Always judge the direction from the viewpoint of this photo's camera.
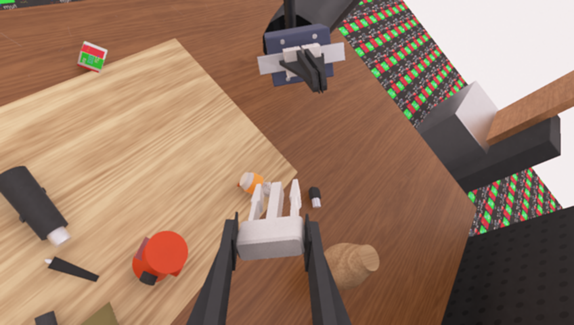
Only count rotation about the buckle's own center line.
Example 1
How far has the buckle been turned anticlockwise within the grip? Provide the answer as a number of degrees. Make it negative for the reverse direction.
14
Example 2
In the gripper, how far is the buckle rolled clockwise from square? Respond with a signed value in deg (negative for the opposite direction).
-14
